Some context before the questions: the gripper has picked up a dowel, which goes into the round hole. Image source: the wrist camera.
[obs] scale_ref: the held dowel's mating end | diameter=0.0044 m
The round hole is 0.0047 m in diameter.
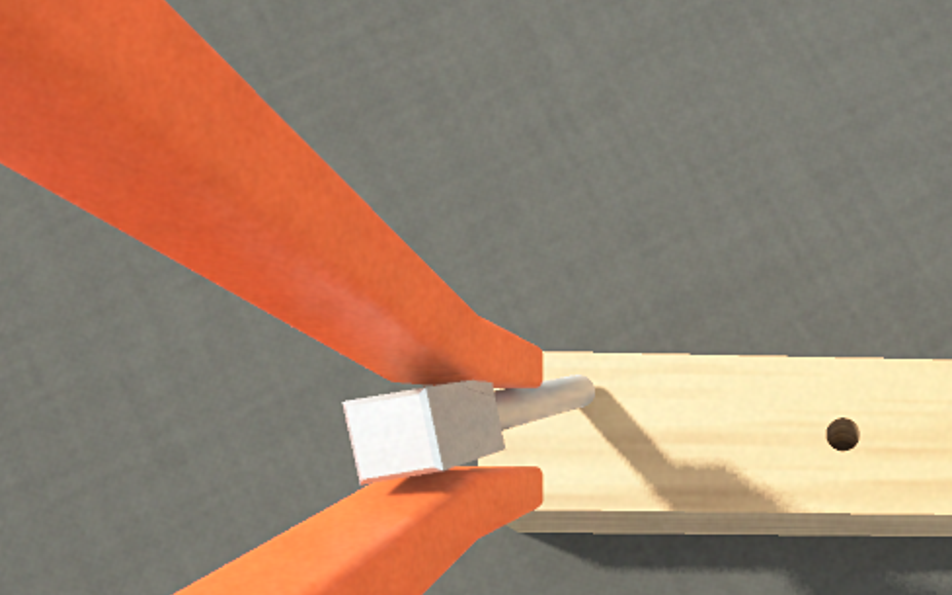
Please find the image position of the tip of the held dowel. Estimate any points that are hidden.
(579, 390)
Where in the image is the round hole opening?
(843, 434)
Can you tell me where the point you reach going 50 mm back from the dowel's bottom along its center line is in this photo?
(429, 427)
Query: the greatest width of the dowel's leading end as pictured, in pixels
26 px
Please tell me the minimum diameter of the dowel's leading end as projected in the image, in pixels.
25 px
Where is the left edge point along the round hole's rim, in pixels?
(825, 434)
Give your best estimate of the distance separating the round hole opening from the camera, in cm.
16.7 cm
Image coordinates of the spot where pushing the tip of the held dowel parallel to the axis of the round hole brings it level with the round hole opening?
(583, 394)
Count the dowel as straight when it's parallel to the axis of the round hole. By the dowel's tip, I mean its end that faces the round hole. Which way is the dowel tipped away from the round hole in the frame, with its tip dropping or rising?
rising
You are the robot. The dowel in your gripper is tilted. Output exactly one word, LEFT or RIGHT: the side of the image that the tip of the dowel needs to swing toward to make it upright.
LEFT
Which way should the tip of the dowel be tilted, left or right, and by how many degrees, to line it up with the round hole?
Left, 4 degrees
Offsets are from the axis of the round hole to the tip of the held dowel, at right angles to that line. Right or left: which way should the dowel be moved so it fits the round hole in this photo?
right
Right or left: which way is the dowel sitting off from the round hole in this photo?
left
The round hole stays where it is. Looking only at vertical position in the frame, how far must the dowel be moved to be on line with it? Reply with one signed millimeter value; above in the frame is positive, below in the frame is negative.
-5.0 mm
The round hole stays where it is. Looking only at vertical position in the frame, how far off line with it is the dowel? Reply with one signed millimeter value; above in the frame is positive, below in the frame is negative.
+5.0 mm
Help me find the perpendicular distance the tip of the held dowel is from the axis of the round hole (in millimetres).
35.8 mm
